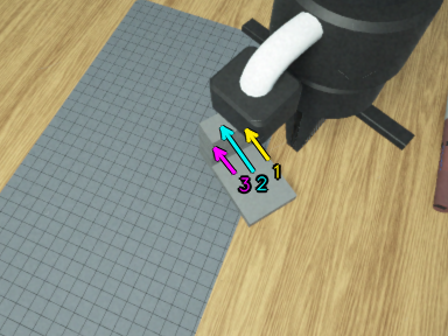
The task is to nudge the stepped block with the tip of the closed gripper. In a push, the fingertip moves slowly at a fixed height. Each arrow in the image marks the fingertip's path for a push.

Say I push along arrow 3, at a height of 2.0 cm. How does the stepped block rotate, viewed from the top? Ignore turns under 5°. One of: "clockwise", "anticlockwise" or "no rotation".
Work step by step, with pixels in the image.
The push goes from (234, 172) to (215, 149).
In the image, it goes mostly up.
The center of mass is at (236, 150).
The push's line passes left of the center of mass.
Pushing up, left of the center of mass, turns it clockwise.
Answer: clockwise
